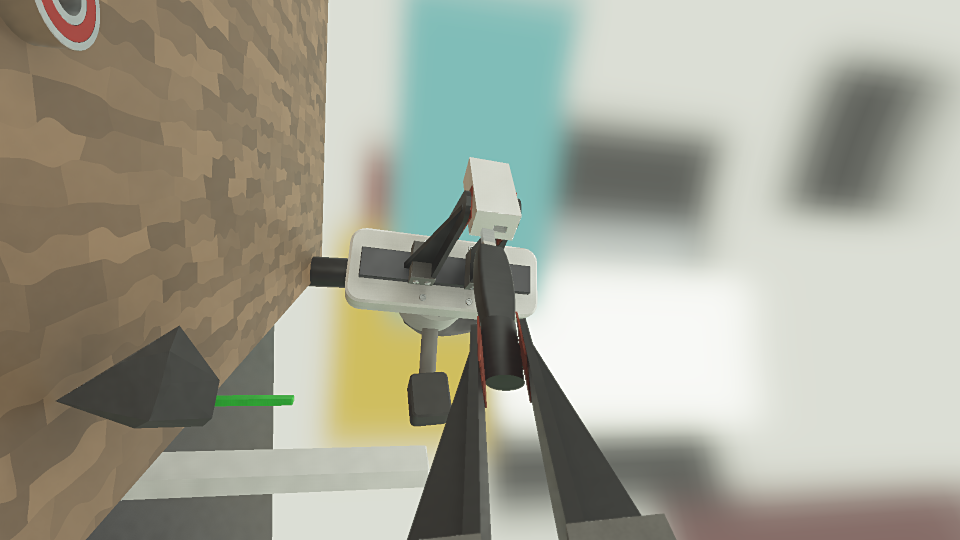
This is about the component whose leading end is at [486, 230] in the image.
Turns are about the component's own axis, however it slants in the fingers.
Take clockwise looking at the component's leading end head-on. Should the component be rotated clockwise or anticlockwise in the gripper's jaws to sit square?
Clockwise
